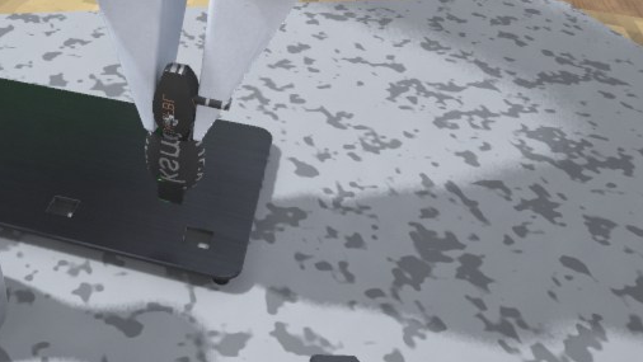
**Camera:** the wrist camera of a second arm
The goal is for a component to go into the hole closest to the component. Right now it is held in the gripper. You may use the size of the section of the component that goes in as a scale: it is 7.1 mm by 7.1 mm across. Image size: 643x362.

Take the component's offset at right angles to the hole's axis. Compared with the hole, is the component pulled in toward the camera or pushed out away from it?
Pushed out

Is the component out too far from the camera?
Yes

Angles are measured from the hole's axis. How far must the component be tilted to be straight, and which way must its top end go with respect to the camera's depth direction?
16 degrees, top end away from the camera

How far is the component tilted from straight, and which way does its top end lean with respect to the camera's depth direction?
16 degrees, top end toward the camera

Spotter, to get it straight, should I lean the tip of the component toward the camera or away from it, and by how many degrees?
Toward the camera, 16°

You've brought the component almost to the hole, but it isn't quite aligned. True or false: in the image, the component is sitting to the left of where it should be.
True

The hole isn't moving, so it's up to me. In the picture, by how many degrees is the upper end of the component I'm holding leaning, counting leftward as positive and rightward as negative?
2°

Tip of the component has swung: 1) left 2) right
2

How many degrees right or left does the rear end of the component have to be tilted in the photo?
2° right.
